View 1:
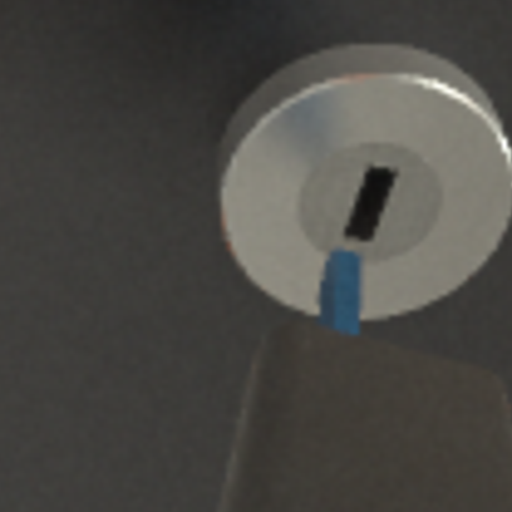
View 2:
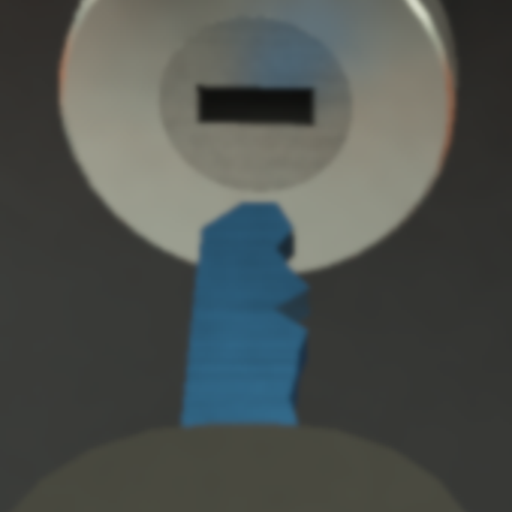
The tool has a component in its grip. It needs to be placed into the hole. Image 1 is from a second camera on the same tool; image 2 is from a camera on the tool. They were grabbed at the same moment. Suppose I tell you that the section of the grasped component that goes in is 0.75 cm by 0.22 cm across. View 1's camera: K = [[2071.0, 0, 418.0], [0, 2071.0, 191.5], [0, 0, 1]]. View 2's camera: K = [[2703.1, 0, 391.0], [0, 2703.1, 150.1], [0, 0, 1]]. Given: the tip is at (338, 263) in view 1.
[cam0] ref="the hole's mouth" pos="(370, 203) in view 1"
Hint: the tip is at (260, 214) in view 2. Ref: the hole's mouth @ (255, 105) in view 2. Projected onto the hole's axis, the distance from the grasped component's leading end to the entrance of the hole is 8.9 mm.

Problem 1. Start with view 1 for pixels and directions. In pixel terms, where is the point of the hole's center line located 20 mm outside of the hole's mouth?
(403, 337)
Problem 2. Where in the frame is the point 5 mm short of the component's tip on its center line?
(336, 298)
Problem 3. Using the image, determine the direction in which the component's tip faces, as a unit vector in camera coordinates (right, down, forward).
[0.00, -0.57, 0.82]
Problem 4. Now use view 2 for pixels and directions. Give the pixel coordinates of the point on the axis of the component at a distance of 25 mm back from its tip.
(243, 462)
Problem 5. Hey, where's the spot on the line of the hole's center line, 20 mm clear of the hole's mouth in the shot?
(223, 240)
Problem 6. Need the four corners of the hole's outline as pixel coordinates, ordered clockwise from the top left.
(196, 84), (314, 87), (314, 125), (197, 122)
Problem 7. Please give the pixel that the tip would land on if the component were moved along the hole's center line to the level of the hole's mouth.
(272, 156)
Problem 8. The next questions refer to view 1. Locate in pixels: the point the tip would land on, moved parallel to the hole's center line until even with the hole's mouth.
(326, 206)
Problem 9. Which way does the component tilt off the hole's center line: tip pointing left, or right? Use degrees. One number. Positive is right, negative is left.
9
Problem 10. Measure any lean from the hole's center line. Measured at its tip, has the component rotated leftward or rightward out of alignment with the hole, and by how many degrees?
Rightward, 9°
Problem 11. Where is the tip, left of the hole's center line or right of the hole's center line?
left
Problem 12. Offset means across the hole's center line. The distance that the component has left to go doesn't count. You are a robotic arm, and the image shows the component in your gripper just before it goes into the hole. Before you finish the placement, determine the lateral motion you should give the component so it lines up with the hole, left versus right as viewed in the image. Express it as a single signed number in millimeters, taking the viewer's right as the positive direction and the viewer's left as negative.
+3.9 mm
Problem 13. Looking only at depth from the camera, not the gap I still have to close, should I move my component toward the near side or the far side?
Toward the far side.
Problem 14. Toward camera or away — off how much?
0.8 mm toward the camera.
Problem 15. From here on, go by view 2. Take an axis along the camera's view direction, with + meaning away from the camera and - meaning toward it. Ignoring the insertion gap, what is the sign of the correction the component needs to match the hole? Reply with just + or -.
-
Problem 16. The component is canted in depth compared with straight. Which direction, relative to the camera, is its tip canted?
Toward the camera
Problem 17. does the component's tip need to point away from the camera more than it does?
yes
